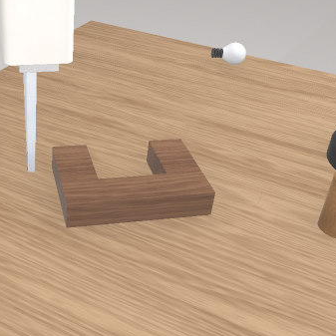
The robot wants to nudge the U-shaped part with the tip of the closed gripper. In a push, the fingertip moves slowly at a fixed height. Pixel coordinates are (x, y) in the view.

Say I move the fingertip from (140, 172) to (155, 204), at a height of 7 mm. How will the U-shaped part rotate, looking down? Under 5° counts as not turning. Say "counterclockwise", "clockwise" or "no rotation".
clockwise
